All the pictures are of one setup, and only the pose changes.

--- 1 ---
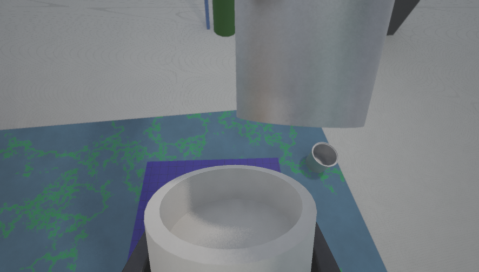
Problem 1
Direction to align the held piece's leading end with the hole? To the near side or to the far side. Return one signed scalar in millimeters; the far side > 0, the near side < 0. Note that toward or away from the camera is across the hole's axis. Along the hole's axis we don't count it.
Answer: -2.7
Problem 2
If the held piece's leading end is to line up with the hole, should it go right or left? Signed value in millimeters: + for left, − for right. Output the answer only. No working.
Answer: +22.8
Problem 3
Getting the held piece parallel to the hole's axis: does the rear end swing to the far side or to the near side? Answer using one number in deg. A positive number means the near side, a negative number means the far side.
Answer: +3
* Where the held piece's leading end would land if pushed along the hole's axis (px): (290, 194)
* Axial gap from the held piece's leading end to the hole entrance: 30.0 mm

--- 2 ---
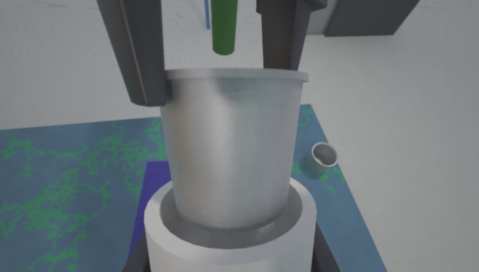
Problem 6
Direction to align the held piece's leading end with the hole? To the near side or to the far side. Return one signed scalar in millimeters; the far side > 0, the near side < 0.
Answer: 0.0
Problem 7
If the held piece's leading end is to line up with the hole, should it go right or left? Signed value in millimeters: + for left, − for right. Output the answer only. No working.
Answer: 0.0
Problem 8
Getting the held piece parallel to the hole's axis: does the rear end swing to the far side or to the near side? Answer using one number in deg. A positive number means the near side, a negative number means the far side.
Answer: 0
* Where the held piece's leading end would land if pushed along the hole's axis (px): (232, 194)
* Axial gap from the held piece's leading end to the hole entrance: 0.2 mm

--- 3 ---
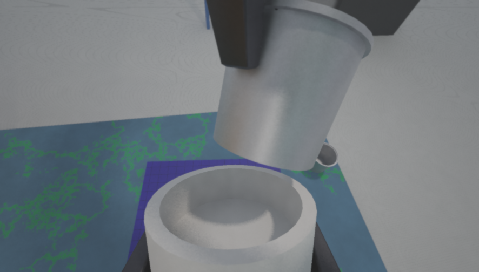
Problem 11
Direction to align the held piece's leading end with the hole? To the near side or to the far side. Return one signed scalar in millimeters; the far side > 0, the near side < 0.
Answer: -9.4
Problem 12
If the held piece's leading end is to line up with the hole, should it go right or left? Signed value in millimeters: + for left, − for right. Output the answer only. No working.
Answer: +12.1
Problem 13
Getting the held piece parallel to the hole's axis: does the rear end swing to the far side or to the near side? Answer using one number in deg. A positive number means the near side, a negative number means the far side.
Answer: +2
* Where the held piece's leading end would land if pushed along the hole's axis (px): (261, 184)
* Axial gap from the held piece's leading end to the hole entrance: 16.7 mm

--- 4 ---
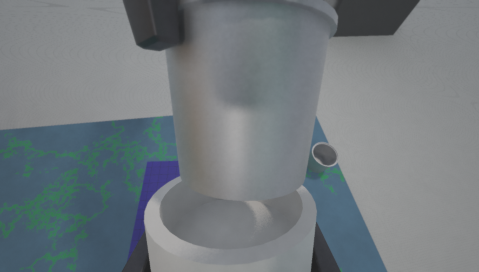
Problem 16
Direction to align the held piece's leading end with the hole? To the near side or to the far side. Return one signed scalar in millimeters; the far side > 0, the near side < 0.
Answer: +4.9
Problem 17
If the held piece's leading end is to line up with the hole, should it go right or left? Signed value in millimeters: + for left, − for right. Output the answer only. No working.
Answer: +3.9
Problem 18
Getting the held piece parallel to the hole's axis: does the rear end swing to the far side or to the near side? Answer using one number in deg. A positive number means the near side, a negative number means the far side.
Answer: +1
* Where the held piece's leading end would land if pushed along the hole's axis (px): (242, 201)
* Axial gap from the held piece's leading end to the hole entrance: 13.1 mm
